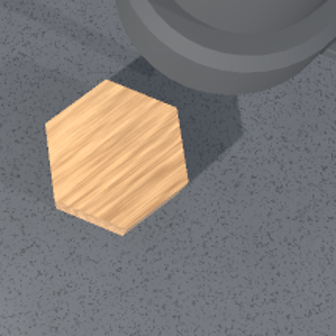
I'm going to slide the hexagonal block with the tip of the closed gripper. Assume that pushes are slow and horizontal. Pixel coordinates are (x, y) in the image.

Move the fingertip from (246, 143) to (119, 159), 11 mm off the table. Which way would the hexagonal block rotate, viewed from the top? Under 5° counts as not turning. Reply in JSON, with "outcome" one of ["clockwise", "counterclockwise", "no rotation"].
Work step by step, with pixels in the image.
In the image, it goes mostly left.
The center of mass is at (114, 159).
The push's line passes through the center of mass.
Pushing left, through the center of mass, slides it with almost no turn.
Answer: {"outcome": "no rotation"}
